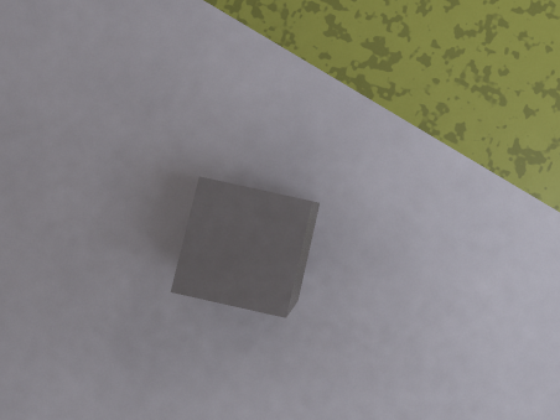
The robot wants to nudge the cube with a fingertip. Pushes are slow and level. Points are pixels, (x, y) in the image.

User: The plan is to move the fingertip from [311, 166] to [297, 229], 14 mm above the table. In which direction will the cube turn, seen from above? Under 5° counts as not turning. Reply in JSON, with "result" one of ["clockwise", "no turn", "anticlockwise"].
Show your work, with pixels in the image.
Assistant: In the image, it goes mostly down.
The center of mass is at [252, 243]. Projected to the push's height, it's at [256, 242].
The push's line passes right of the center of mass.
Pushing down, right of the center of mass, turns it clockwise.
Answer: {"result": "clockwise"}
